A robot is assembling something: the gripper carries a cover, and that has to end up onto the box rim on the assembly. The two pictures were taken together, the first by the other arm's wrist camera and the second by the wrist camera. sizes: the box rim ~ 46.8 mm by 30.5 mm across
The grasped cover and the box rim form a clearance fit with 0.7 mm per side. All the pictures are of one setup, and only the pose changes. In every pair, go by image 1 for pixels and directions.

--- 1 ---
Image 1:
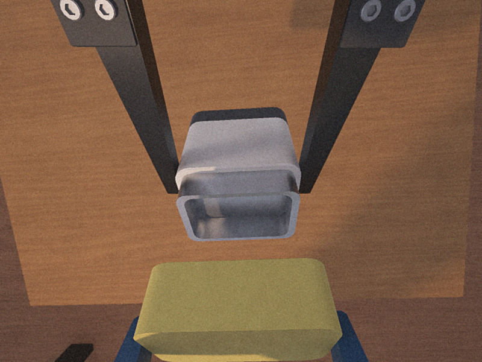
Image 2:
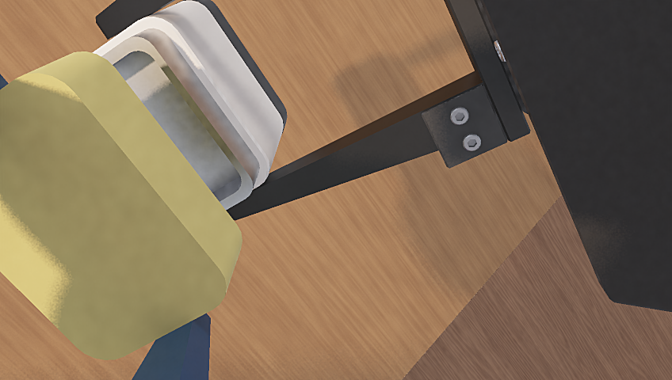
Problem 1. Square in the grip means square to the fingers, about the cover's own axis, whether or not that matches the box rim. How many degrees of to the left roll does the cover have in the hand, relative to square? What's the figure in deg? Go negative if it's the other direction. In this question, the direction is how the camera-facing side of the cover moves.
0
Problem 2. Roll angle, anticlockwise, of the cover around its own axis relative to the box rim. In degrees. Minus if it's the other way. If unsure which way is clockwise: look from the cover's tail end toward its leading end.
0
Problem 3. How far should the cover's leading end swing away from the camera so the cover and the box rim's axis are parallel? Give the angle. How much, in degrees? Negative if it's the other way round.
0
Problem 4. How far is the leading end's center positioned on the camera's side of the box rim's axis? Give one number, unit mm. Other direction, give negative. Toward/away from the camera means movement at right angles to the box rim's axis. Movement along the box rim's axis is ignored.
0.0

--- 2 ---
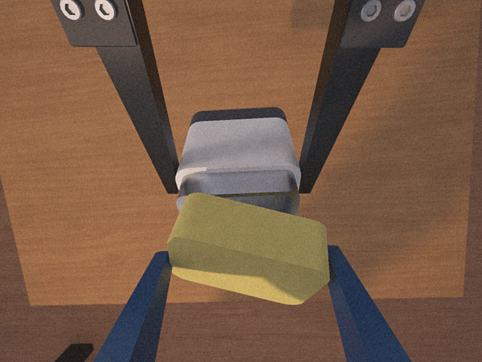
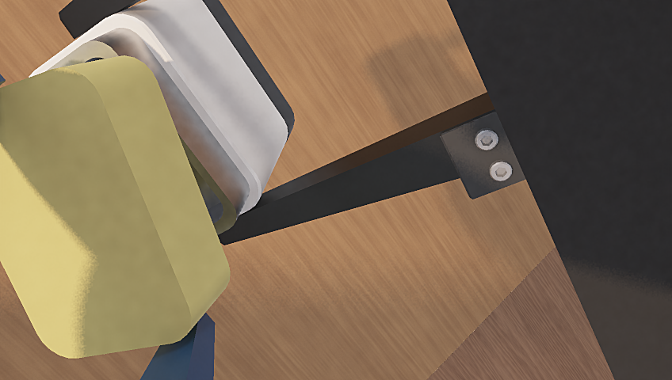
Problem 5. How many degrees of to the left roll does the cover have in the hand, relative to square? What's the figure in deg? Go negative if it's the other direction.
-13
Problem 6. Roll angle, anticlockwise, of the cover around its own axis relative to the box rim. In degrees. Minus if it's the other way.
-13
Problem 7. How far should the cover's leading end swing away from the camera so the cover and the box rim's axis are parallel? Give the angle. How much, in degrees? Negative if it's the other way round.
3
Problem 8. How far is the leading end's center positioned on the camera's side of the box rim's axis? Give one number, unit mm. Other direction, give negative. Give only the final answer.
0.4

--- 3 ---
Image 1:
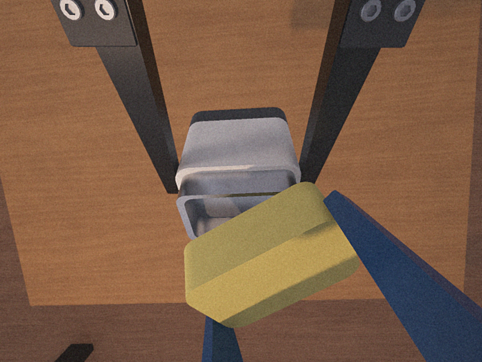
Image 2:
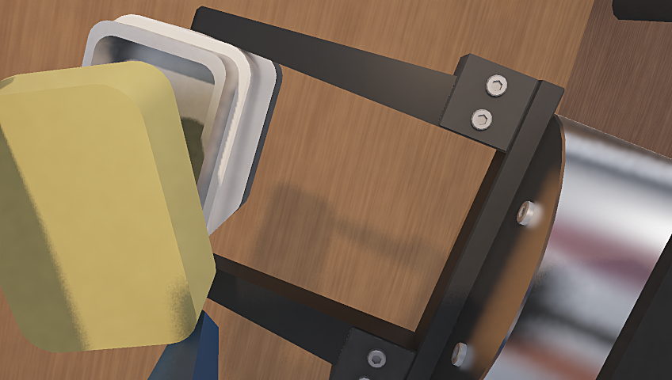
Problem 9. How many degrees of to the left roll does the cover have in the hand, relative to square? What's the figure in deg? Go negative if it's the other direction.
-25
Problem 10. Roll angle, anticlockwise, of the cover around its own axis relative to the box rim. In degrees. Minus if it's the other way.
24
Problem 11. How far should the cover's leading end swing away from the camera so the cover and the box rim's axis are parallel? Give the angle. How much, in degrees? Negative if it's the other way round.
-7
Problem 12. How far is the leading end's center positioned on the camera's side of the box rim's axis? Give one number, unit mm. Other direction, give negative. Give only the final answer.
2.1

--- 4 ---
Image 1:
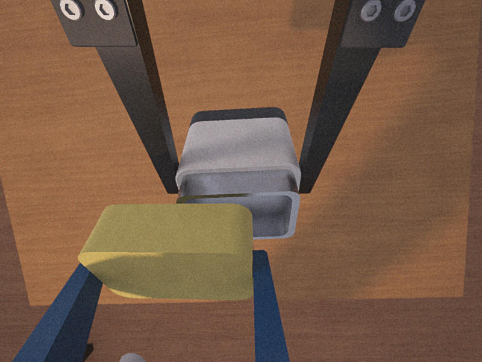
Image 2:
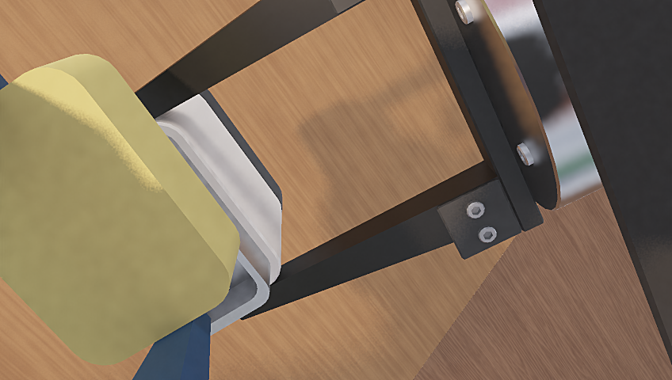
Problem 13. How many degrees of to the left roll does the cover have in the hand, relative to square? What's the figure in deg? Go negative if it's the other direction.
0
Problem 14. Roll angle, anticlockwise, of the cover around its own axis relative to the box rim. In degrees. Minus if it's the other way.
0
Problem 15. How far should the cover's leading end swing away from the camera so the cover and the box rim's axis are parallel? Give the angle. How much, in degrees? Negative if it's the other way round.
1
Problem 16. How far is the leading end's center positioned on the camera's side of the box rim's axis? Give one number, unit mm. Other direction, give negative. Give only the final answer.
0.5

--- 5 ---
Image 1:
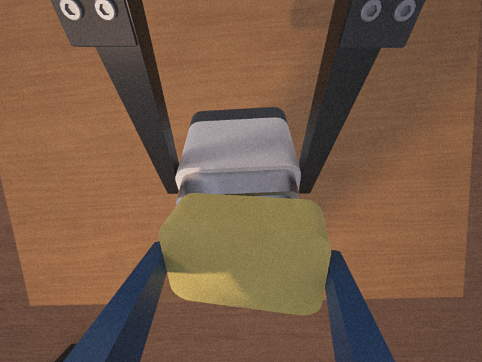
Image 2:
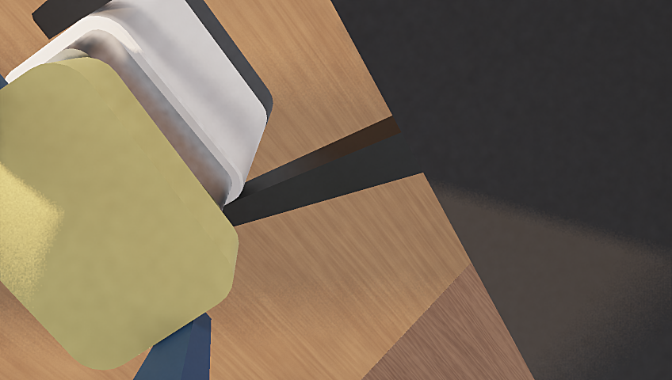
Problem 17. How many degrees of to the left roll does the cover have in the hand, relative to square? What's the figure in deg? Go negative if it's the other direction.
0
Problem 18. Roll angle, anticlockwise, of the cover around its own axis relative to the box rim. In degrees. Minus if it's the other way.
0
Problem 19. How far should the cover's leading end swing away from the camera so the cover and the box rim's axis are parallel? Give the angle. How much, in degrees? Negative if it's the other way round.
-16
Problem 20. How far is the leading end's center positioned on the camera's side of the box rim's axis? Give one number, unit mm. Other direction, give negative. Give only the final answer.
2.2
